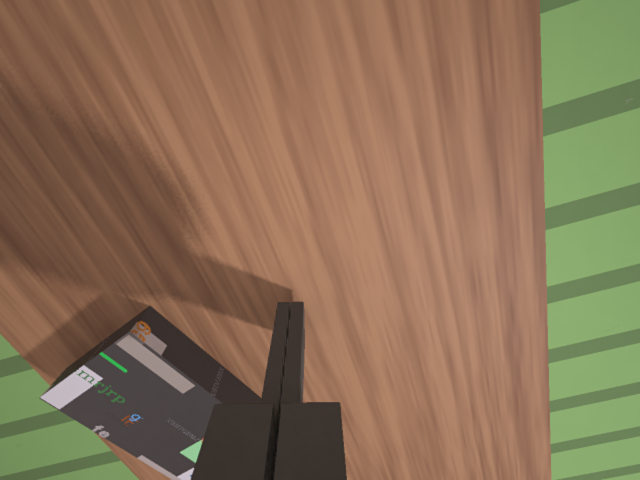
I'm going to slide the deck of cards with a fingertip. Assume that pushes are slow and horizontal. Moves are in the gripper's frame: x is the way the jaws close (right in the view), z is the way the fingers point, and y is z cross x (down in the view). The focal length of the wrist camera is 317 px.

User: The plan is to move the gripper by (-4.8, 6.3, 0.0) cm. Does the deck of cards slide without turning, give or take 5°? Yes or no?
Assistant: No

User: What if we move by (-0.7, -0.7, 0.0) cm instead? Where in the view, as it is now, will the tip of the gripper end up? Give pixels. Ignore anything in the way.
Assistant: (273, 309)

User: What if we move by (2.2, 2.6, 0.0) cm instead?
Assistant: (340, 366)

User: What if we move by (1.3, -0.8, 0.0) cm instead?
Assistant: (321, 307)

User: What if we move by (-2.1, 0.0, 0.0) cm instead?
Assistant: (243, 322)
